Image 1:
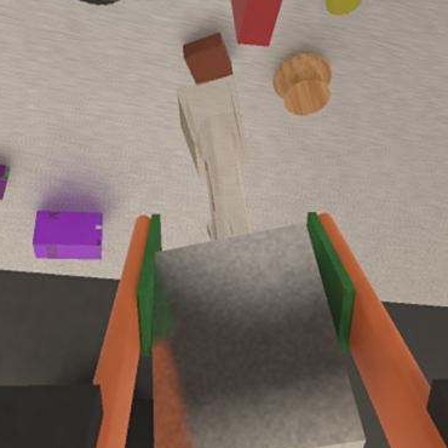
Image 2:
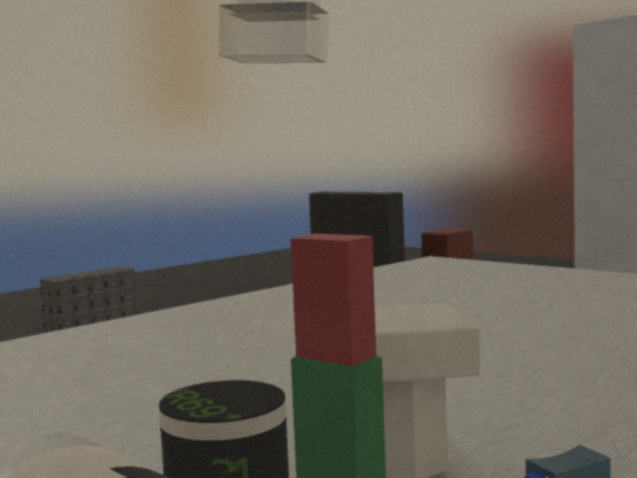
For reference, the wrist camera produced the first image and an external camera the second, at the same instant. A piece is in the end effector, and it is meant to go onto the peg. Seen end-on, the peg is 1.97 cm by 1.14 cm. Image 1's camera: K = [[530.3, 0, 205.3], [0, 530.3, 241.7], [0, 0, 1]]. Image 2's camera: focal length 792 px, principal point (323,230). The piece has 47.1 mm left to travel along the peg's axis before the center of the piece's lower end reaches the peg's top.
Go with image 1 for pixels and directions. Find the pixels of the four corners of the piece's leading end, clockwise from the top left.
(175,88), (234,74), (246,134), (195,145)

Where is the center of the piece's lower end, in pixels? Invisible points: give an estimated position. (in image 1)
(213,112)

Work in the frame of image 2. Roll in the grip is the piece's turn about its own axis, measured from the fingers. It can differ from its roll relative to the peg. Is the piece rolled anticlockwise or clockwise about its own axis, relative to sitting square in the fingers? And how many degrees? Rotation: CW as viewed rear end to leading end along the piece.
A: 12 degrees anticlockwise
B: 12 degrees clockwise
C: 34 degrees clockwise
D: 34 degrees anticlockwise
A

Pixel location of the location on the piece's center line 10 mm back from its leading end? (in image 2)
(274,18)

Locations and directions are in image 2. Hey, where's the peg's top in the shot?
(331,237)

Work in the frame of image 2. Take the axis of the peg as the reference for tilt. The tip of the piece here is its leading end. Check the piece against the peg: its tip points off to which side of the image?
Left

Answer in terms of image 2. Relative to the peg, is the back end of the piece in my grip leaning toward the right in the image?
Yes

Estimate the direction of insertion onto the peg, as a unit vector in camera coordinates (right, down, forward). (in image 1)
[-0.06, -0.83, 0.55]

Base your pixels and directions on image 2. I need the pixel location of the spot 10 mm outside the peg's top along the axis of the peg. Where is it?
(329,200)

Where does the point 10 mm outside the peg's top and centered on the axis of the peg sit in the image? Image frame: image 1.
(263,38)

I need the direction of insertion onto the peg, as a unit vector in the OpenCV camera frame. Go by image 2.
[0.04, 0.99, 0.10]

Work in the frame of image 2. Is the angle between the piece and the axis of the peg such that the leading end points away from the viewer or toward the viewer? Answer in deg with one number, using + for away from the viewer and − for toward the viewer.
-1

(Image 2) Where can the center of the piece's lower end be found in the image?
(273,59)

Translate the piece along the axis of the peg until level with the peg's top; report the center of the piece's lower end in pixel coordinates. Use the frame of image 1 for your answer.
(203,12)

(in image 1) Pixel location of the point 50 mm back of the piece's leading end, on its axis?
(238,270)

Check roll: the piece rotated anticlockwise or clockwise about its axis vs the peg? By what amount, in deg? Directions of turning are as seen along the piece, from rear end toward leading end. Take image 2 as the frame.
Anticlockwise, 21 degrees

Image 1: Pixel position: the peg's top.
(259,20)

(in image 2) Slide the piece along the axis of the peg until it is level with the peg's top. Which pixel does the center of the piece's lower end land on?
(282,245)

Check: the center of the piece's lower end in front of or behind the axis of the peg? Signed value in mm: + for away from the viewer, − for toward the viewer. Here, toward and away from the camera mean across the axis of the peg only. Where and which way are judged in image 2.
-14

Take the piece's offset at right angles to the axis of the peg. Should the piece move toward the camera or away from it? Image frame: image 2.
away

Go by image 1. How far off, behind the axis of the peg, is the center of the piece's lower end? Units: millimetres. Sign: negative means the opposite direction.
-7

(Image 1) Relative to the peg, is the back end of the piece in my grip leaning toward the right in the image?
Yes

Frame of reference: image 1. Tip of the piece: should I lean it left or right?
Right.
